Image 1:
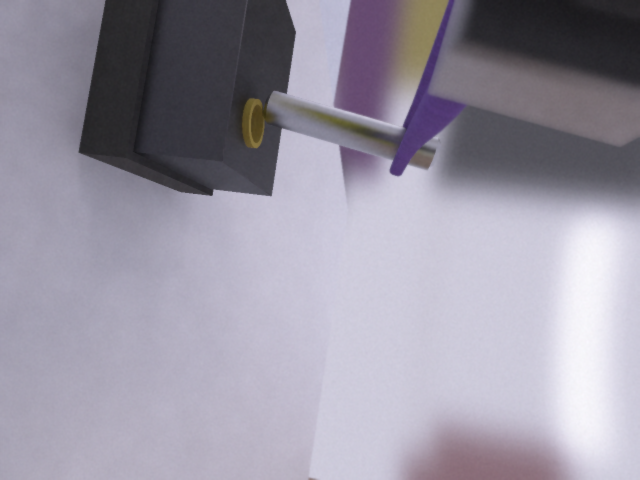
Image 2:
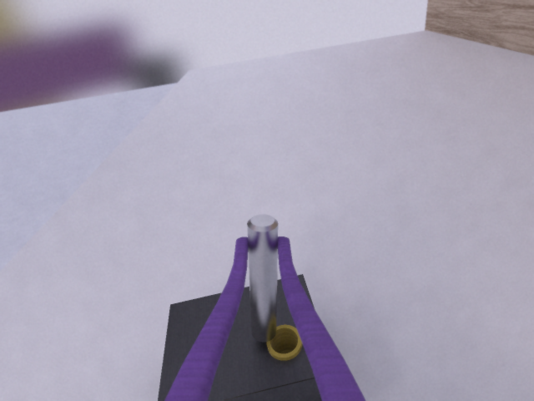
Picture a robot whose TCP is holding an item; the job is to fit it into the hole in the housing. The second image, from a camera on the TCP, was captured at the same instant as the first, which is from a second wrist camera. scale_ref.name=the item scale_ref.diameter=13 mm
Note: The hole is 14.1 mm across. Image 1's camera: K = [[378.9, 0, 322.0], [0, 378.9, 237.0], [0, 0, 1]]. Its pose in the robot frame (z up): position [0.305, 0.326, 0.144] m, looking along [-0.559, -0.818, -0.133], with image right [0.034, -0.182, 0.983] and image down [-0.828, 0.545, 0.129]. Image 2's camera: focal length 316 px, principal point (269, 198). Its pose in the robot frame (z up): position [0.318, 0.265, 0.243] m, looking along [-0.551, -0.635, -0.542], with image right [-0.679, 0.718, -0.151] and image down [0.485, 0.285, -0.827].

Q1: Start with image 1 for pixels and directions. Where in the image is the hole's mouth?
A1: (257, 124)
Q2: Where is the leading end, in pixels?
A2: (268, 106)
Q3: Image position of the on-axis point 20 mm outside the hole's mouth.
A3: (308, 128)
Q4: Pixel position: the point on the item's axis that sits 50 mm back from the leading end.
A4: (390, 141)
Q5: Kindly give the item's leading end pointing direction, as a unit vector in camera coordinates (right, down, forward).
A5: [-0.95, -0.29, 0.06]
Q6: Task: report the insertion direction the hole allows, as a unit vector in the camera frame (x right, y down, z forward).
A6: [-0.98, -0.13, 0.13]
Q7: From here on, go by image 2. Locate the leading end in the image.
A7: (263, 333)
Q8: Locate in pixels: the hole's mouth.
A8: (284, 340)
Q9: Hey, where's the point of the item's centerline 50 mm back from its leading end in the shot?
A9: (263, 255)
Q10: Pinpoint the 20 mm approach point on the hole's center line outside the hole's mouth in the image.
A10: (278, 315)
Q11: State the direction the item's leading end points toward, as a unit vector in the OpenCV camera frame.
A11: [0.00, 0.89, 0.46]
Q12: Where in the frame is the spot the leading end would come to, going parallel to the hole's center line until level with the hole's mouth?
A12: (264, 334)
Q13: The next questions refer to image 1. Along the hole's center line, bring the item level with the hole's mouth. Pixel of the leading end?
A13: (265, 106)
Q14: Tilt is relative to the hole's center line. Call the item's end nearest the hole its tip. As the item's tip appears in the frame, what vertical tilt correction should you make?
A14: Tip tilted down
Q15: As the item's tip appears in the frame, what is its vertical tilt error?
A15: Tip tilted up
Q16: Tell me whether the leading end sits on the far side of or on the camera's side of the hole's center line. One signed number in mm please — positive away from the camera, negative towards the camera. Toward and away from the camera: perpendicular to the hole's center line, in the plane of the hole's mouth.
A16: 9
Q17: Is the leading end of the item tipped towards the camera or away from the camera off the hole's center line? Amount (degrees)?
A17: towards, 1°
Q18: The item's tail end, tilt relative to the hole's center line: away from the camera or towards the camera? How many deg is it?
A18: away, 1°
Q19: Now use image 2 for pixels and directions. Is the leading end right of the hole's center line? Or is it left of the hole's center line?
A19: left
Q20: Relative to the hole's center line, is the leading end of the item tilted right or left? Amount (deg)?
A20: left, 10°
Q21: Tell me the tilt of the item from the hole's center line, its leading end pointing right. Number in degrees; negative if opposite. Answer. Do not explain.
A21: -10
